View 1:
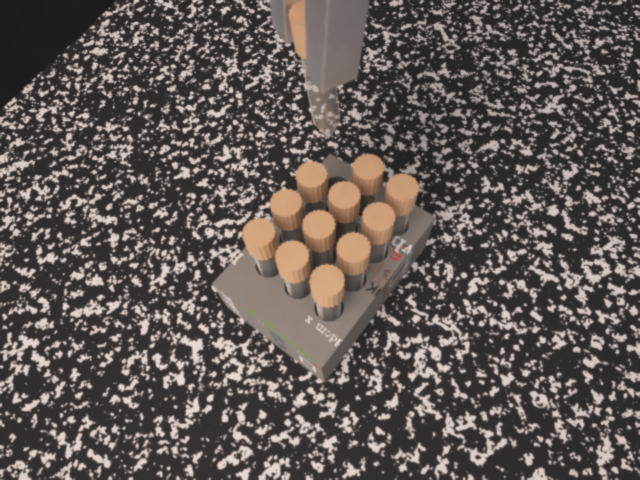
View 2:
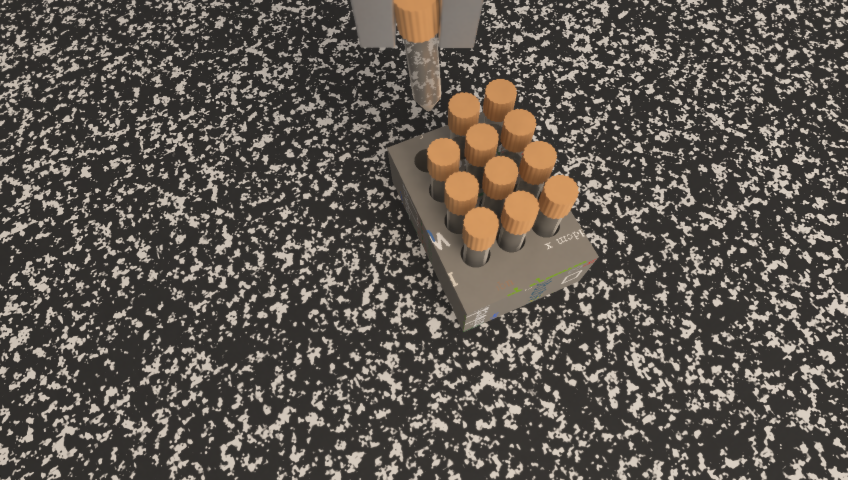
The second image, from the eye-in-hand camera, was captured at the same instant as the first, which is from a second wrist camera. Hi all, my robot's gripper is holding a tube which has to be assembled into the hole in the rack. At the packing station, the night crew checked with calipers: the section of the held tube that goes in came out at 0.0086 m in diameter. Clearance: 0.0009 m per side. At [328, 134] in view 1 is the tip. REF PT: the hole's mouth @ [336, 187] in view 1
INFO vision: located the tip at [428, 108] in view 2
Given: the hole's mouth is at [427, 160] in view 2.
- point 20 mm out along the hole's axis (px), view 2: [426, 129]
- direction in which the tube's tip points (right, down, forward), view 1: [0.12, 0.45, 0.89]
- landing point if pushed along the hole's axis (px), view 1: [331, 192]
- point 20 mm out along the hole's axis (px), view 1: [336, 157]
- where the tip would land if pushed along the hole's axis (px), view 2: [430, 167]
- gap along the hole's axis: 35.6 mm
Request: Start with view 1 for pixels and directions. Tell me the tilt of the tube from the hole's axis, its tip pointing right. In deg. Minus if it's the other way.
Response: +4
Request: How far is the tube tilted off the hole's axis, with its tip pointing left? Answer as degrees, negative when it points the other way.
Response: -4
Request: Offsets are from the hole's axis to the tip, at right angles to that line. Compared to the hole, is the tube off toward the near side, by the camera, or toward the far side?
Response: Toward the near side, 2.1 mm.
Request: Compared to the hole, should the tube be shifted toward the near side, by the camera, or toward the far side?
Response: Toward the far side, 2.1 mm.
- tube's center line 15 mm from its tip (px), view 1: [323, 102]
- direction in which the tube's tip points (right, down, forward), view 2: [0.08, 0.33, 0.94]
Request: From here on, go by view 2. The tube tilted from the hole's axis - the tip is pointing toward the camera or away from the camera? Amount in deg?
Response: away, 3°
